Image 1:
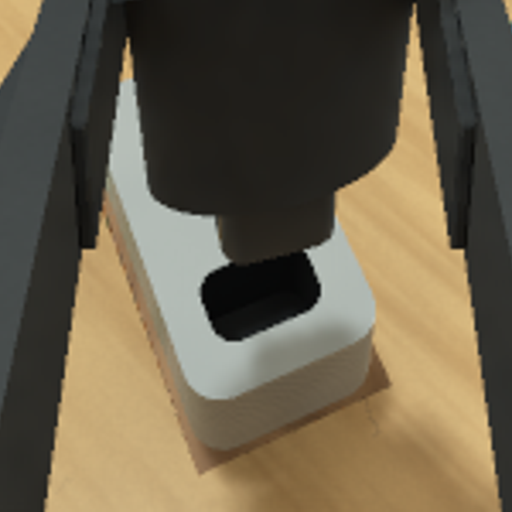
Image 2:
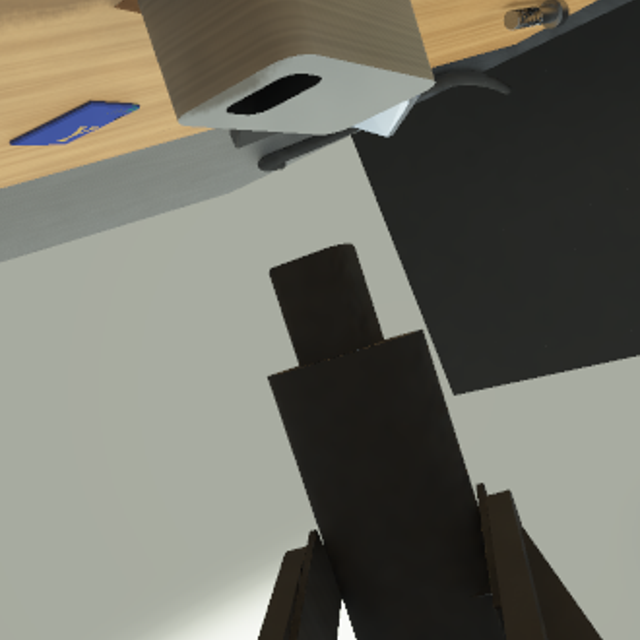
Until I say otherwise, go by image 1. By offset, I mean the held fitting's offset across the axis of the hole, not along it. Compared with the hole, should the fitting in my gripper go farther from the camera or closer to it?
It should go farther from the camera.

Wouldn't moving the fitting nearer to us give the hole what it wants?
No

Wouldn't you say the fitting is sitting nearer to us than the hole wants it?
Yes

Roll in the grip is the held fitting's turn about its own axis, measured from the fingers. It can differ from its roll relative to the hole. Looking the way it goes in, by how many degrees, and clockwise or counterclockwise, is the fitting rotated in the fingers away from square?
It's rotated 14° counterclockwise away from square.

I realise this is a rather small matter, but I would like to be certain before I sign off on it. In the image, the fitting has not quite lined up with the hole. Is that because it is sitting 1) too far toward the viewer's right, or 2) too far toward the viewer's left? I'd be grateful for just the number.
1

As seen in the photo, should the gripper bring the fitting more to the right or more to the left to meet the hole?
It should bring it more to the left.

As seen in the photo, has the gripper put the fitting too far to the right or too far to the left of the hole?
It has put it too far to the right.

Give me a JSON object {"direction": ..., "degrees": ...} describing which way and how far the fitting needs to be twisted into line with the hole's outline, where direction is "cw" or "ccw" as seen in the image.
{"direction": "ccw", "degrees": 9}

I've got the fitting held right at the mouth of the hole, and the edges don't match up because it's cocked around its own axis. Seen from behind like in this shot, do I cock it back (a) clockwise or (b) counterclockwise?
b

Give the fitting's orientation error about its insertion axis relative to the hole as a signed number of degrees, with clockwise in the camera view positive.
9°
